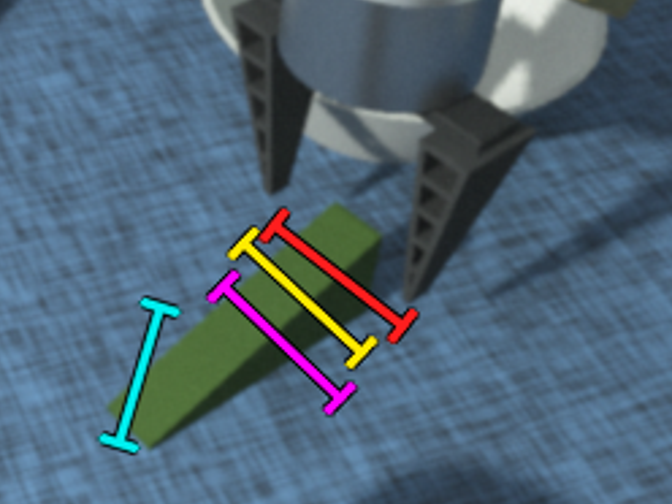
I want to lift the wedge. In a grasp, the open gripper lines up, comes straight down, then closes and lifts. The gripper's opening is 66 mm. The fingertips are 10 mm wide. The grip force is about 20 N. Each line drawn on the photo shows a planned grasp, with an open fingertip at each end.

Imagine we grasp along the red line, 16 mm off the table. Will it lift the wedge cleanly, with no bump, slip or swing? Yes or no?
Yes
